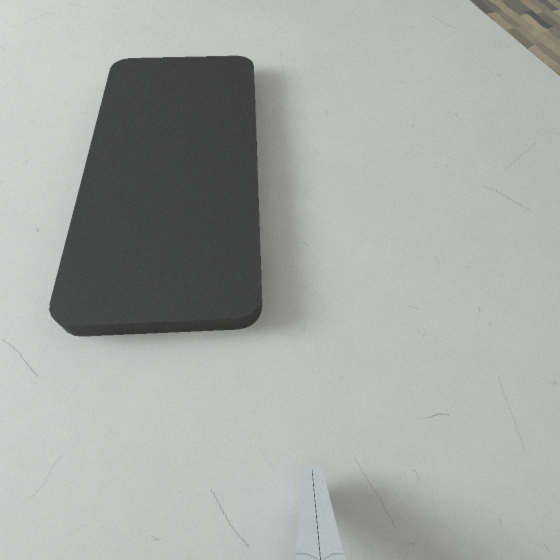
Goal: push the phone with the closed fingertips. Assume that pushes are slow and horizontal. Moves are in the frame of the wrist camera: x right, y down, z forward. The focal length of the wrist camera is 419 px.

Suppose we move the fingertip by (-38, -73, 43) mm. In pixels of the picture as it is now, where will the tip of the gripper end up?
(205, 241)

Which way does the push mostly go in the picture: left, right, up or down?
up

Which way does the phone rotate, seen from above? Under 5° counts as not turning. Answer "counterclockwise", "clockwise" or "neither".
neither
